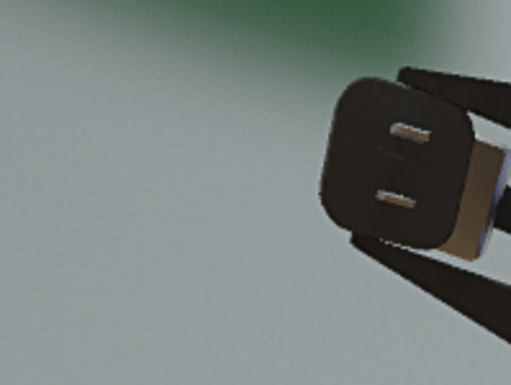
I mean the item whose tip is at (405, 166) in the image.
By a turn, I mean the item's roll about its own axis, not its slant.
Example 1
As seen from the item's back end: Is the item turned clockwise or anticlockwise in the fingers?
Clockwise

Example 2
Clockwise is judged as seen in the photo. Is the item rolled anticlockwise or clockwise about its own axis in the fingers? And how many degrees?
Anticlockwise, 4°

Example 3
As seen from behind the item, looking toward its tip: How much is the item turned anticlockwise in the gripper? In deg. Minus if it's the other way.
-4
